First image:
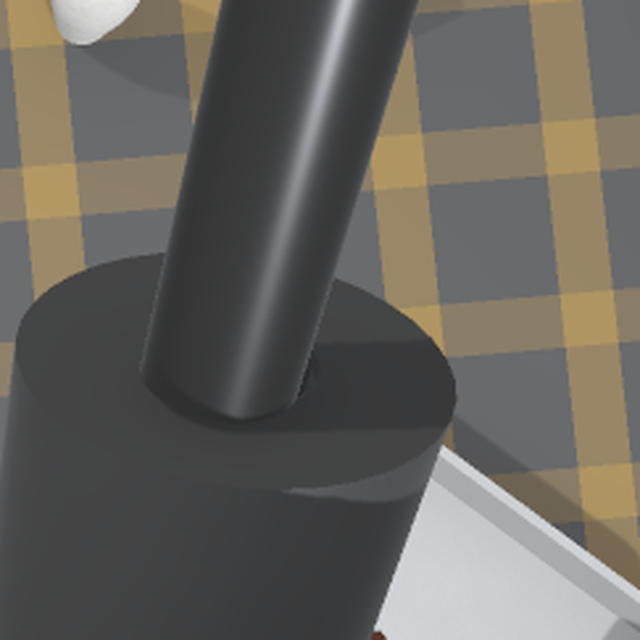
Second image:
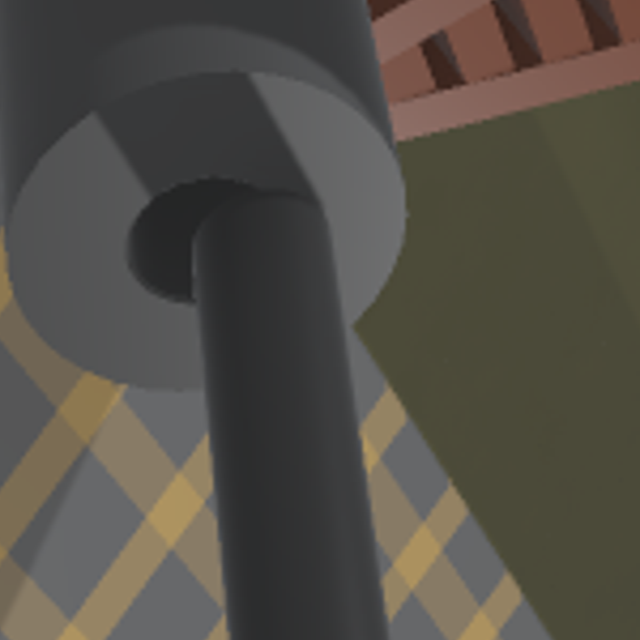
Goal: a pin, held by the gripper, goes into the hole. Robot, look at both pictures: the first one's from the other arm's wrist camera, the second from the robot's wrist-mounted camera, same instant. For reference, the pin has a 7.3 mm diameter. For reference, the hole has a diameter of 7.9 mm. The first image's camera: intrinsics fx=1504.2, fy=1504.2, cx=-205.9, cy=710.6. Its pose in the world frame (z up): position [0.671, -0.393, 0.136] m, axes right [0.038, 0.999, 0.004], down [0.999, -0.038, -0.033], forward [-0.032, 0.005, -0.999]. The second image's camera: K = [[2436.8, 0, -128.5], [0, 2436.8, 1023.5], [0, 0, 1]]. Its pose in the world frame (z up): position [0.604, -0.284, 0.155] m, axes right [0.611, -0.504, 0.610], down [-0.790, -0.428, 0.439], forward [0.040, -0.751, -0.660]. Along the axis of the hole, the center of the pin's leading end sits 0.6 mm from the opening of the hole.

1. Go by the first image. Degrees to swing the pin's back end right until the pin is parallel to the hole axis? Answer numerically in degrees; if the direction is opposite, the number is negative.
-1.5
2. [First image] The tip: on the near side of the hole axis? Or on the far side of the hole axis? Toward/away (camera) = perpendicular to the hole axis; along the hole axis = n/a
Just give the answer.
Near side
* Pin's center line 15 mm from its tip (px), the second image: (285, 451)
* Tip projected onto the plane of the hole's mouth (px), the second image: (260, 239)
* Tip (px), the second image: (261, 247)
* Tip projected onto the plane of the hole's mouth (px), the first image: (216, 389)
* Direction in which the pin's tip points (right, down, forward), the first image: [-0.03, 0.71, 0.70]
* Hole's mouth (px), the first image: (231, 358)
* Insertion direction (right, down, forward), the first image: [0.00, 0.70, 0.71]
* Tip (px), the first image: (218, 378)
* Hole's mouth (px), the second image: (204, 242)
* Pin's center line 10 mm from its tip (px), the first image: (272, 173)
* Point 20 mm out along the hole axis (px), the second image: (243, 525)
